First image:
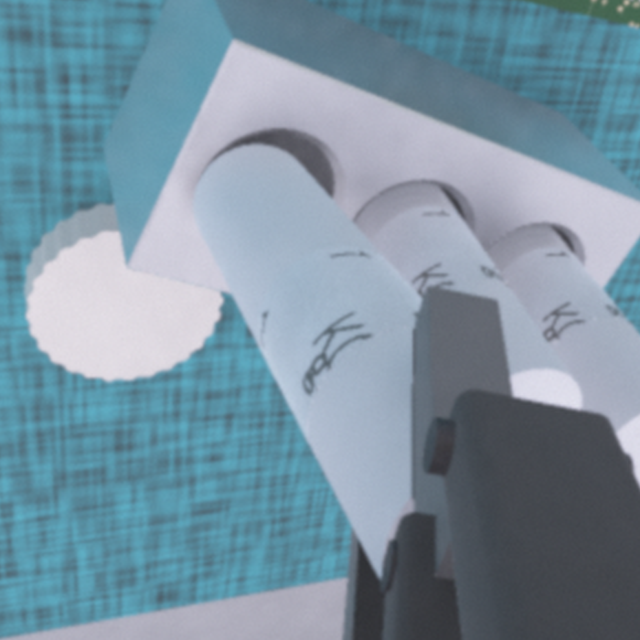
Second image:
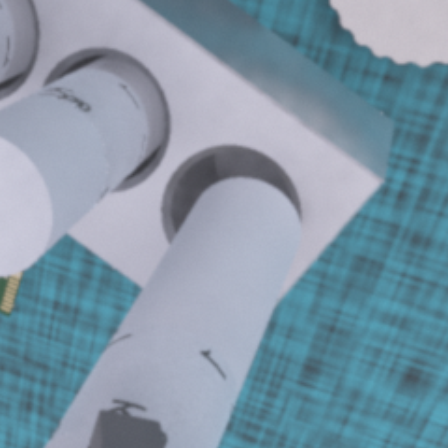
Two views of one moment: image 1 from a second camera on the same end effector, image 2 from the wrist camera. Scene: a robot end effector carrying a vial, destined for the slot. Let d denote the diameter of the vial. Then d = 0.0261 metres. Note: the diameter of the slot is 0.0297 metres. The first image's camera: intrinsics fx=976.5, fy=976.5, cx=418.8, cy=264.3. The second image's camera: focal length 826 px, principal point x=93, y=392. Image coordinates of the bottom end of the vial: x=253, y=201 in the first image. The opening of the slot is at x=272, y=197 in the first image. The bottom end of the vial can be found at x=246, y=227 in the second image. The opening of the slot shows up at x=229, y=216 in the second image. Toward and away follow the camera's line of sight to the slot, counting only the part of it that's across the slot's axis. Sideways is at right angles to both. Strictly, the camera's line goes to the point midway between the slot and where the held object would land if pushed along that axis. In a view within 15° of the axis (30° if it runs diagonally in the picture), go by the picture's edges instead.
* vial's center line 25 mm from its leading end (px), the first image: x=282, y=244
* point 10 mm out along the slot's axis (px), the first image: x=282, y=220
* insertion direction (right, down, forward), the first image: [-0.33, -0.56, 0.76]
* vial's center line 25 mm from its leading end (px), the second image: x=216, y=284
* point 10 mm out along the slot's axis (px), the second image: x=220, y=230
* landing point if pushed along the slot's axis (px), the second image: x=248, y=223
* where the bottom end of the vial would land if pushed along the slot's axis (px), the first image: x=250, y=195
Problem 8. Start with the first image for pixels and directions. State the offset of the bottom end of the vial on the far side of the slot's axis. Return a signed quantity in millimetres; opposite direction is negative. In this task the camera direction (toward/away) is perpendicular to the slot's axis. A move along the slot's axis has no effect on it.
-2.4
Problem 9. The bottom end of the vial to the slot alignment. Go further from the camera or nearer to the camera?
further
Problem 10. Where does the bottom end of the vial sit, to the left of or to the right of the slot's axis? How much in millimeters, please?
4.2 mm left
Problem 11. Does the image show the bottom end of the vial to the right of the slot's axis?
no
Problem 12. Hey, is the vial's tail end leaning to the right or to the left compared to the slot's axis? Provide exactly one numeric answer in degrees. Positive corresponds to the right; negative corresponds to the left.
5
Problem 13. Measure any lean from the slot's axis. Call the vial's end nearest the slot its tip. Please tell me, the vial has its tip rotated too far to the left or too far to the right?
Too far to the left.
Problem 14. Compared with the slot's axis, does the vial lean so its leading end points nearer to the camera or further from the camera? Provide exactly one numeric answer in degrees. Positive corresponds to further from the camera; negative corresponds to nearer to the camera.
10
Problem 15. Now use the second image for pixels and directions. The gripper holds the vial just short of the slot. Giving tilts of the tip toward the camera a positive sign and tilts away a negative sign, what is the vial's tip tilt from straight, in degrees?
+11°
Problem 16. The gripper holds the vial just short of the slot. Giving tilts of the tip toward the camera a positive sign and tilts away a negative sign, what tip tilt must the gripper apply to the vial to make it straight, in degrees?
-11°
